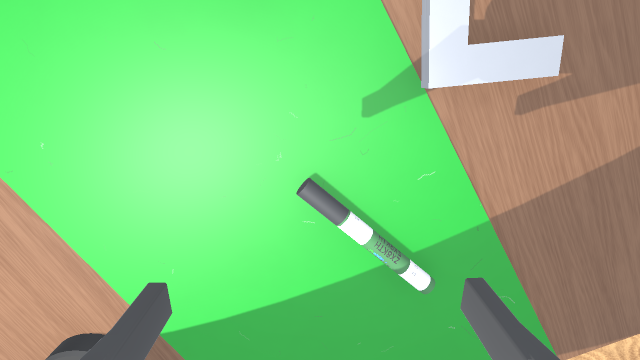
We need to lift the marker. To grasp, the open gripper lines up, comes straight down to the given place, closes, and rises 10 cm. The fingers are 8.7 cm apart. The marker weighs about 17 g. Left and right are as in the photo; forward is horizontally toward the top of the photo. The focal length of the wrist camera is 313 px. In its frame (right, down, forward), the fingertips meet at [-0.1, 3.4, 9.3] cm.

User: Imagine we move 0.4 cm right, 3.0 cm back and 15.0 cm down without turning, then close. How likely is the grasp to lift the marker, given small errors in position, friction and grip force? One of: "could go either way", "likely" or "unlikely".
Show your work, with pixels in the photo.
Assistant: Open fingertips: [265, 199] and [376, 198]
Their height above the table: 0.5 cm
Way in: clear.
The fingers overlap it by 1.1 cm from their tips.
Width at the pads: 3.6 cm
Once gripped, the pads press on it head-on.
Weight: about 17 g
Center of mass: [368, 238], 5.2 cm horizontally from the middle of where it's gripped
The pads can hold that.
Answer: likely

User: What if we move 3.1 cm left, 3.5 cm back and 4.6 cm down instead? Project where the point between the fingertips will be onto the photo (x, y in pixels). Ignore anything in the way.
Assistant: [250, 293]

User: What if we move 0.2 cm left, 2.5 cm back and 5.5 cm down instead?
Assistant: [311, 261]

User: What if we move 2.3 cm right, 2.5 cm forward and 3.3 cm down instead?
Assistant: [377, 180]
